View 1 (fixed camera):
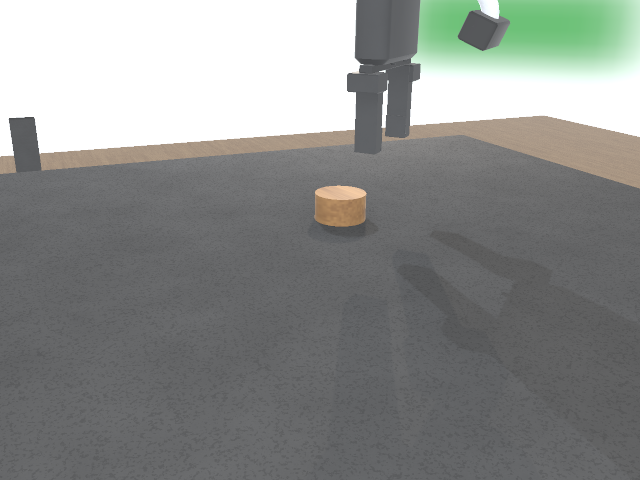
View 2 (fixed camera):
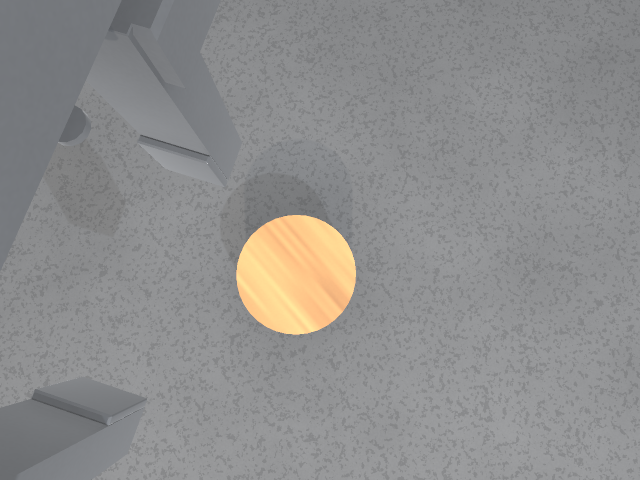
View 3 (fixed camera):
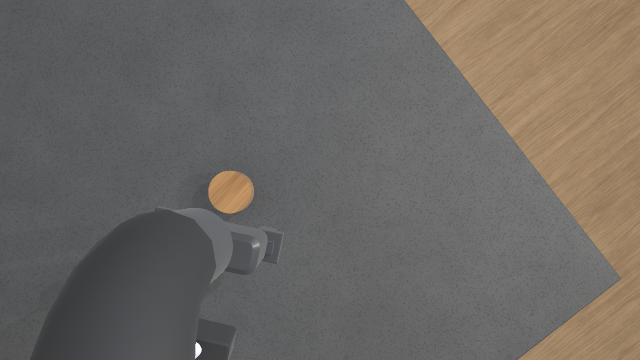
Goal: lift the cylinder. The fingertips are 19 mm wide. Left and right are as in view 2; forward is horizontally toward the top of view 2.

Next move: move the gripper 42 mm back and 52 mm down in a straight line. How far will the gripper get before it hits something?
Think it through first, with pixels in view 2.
Path of the gripper's tip: [157, 278] to [200, 399]
Height above the table: 71 mm to 19 mm
After 59 mm, a finger hits the cylinder at [249, 311].
Answer: About 59 mm
